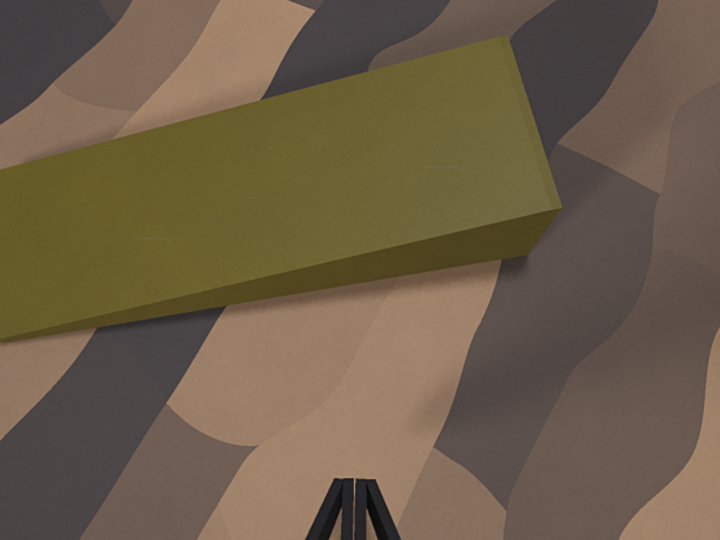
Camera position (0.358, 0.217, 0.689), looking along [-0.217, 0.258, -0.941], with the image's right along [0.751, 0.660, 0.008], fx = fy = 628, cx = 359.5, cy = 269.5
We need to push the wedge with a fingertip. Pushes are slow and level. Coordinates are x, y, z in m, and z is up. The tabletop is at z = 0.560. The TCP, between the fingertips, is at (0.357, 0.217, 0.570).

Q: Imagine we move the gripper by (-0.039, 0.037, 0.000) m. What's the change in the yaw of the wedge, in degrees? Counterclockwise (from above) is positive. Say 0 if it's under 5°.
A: 0
